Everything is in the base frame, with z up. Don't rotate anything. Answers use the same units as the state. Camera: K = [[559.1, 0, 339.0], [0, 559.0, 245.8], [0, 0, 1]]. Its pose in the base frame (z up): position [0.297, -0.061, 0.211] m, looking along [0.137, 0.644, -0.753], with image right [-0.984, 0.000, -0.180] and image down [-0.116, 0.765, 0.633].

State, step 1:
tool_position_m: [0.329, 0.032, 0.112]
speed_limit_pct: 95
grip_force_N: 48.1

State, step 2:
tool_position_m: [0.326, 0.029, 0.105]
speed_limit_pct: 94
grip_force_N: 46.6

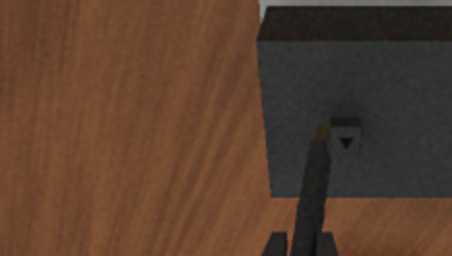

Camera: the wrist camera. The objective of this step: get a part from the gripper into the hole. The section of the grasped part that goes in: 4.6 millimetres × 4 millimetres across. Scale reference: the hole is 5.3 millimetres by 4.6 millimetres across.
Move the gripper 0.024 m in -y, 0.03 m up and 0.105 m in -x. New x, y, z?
[0.221, 0.005, 0.135]

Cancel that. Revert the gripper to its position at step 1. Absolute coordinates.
[0.329, 0.032, 0.112]

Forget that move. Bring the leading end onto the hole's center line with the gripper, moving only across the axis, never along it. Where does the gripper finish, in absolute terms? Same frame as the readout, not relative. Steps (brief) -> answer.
Now at [0.326, 0.029, 0.105]
Move by [-0.007, 0.008, -0.001]
x: 0.326 - 0.007 = 0.319
y: 0.029 + 0.008 = 0.037
z: 0.105 - 0.001 = 0.104
Answer: [0.319, 0.037, 0.104]
